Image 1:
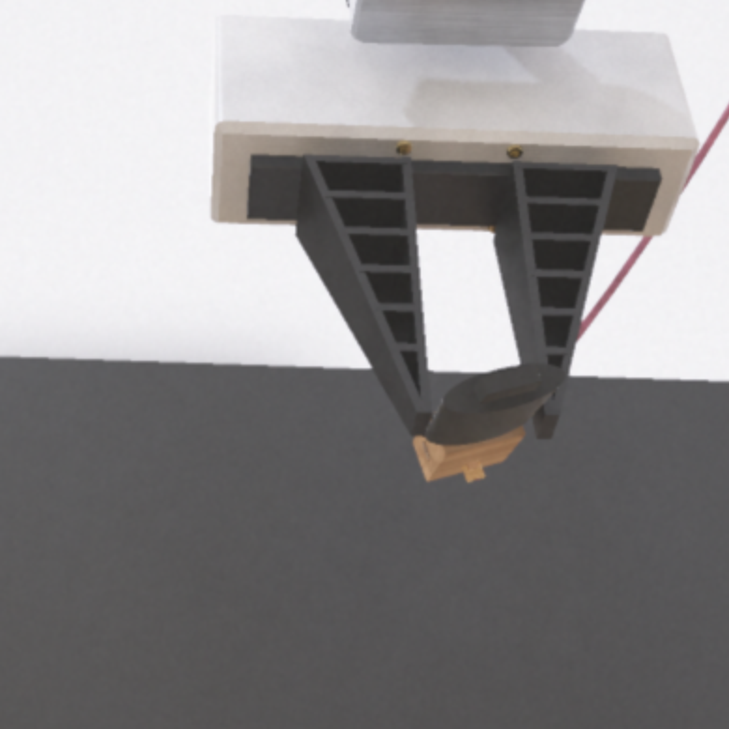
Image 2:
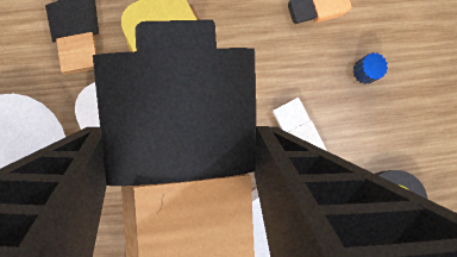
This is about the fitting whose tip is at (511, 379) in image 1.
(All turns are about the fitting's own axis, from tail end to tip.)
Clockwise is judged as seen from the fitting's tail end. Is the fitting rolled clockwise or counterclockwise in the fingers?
Clockwise
